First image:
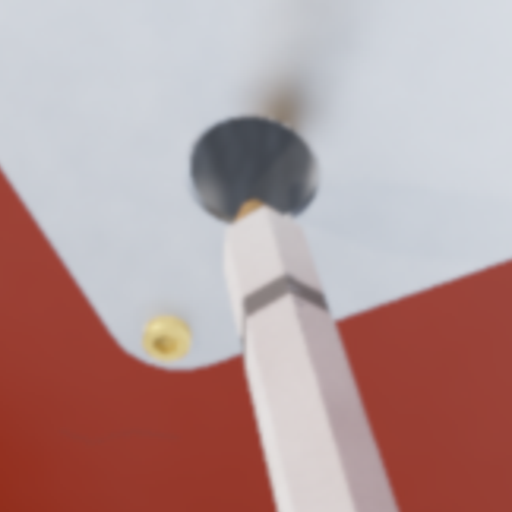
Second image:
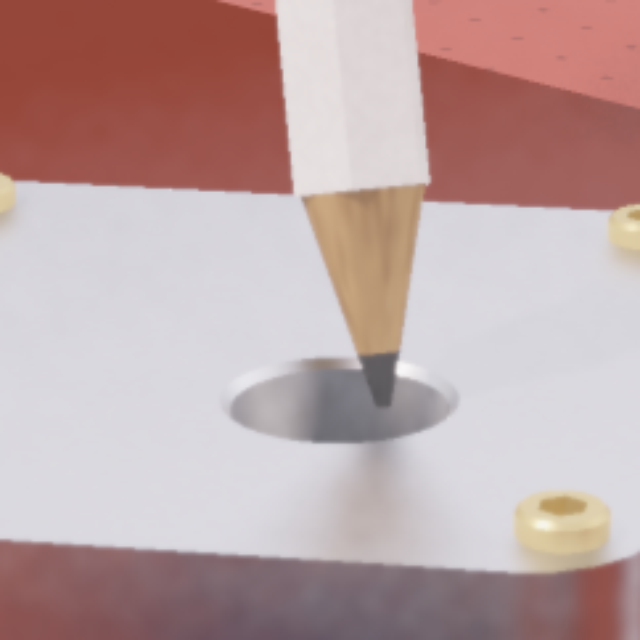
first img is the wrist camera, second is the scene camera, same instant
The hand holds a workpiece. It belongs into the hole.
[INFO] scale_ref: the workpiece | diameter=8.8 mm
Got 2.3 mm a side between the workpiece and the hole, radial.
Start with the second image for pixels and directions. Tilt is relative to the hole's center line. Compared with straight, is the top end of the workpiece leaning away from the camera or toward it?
Away
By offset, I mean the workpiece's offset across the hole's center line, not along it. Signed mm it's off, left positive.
-2.6 mm
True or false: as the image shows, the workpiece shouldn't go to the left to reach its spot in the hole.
False
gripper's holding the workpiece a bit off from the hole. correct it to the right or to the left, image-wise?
to the left
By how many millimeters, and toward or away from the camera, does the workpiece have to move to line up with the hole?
2.1 mm away from the camera.
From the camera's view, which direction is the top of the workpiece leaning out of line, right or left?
Left
